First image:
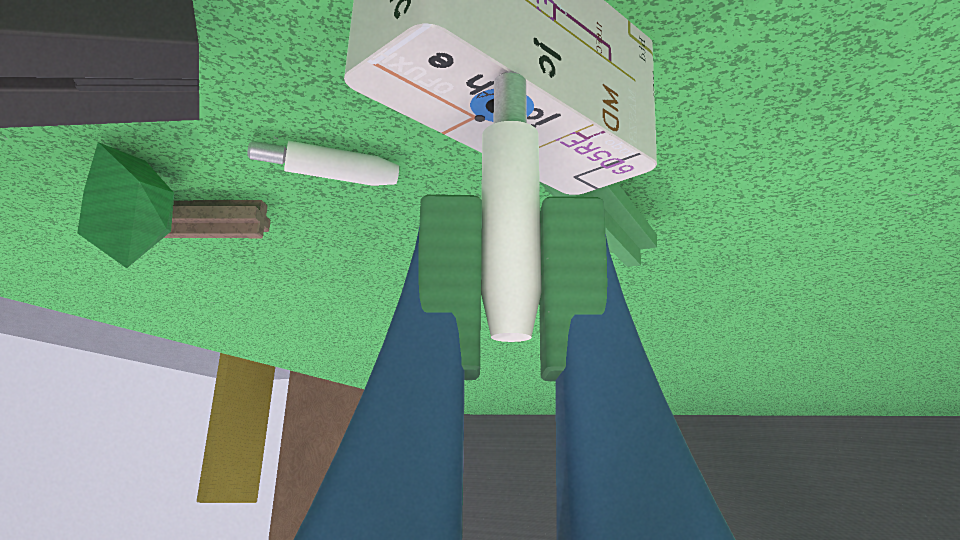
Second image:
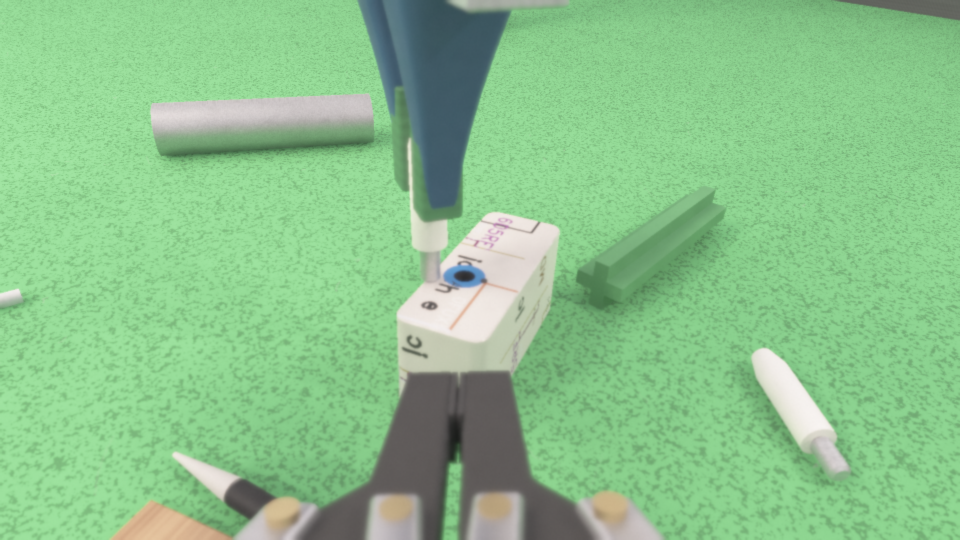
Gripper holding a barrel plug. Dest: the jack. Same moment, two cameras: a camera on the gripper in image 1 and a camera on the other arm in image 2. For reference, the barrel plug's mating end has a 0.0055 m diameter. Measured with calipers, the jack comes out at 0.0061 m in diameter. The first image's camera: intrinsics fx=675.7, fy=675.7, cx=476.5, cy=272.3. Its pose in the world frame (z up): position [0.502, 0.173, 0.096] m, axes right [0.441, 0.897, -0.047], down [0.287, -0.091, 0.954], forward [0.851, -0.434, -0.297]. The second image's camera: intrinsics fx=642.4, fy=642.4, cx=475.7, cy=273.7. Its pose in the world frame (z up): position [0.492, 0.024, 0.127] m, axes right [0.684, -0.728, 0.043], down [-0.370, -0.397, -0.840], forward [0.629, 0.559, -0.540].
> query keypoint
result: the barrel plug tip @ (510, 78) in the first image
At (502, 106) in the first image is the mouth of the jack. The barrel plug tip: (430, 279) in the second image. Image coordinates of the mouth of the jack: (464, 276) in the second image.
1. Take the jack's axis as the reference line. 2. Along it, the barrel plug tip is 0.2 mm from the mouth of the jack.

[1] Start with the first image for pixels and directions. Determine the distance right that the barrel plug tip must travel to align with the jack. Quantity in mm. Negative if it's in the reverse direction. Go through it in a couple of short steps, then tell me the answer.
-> Leading end at (510, 78), jack at (502, 106)
Gap along the axis ≈ 0.2 mm
Pushed straight in, it lands at (510, 76)
Its miss has a component of 6.8 px right
Scale that way ≈ 5.67 px/mm
Offset = 6.8 / 5.67 = 1.2 mm
Answer: -1.2
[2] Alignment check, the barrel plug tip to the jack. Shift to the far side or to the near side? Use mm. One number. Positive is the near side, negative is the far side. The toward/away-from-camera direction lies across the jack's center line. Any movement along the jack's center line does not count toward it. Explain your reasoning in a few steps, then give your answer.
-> The first image: leading end at (510, 78), jack at (502, 106)
The second image: leading end at (430, 279), jack at (464, 276)
Let g be the gap along the axis, d the offset away from the first image's camera, and s the offset to the right in the first image
s ≈ 1.2 mm
In the first image it looks -4.7 mm out along the axis: 0.86 g + 0.52 d = -4.7
In the second image it looks -9.2 mm across the axis (right is positive): 0.93 d - 0.38 s = -9.2
Solving: g = 0.2 mm, d = -9.4 mm
Answer: -9.4
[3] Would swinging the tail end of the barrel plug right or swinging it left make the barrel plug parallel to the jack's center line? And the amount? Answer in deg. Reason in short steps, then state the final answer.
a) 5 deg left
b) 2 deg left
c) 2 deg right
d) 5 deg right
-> Leading end at (510, 78)
30 mm back along its center line: (510, 243)
If it were straight, that would be at (503, 244)
The difference has a component of 6.8 px right
At about 6.4 px/mm, that's 6.8 / 6.4 = 1.1 mm
Its tail end leans asin(1.1 / 30) = 2° that way, so its leading end points left
Answer: b
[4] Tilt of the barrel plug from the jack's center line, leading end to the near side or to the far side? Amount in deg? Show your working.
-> Leading end at (510, 78)
30 mm back along its center line: (510, 243)
If it were straight, that would be at (503, 244)
The difference has a component of 0.9 px to the near side
At about 2.17 px/mm, that's 0.9 / 2.17 = 0.4 mm
Its tail end leans asin(0.4 / 30) = 1° that way, so its leading end points to the far side
Answer: 1 deg to the far side
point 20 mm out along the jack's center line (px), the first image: (498, 207)
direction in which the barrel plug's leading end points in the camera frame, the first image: [0.01, -0.95, 0.31]
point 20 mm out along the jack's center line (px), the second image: (466, 211)
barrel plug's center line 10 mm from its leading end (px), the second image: (429, 246)
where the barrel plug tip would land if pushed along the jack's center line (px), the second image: (430, 279)
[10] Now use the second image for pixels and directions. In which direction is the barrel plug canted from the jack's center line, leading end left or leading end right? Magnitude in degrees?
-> 1 deg right
